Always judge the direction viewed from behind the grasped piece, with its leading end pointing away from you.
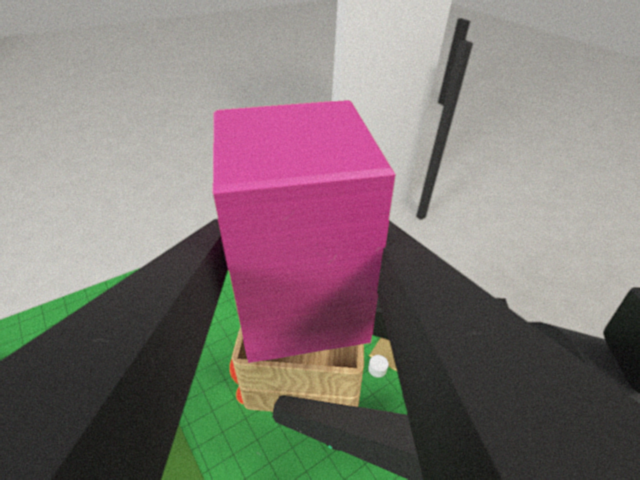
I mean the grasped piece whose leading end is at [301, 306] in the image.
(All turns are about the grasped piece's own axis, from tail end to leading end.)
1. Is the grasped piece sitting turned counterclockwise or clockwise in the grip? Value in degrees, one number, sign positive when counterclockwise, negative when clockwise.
9
